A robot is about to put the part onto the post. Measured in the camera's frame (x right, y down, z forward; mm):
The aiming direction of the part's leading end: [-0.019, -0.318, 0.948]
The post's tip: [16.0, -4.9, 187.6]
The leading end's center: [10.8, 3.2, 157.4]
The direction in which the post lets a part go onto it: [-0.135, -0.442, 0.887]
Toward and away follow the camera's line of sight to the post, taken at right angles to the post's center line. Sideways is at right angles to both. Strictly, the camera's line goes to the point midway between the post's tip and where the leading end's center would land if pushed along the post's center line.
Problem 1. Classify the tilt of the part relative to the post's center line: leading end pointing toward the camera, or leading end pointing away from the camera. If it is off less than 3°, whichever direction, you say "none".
away

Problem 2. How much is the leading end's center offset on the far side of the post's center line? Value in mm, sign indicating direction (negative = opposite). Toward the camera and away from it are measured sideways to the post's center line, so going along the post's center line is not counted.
-9.5

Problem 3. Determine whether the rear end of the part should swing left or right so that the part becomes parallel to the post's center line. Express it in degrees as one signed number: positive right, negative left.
3

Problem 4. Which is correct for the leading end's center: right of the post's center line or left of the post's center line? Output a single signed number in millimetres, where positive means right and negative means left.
-5.9
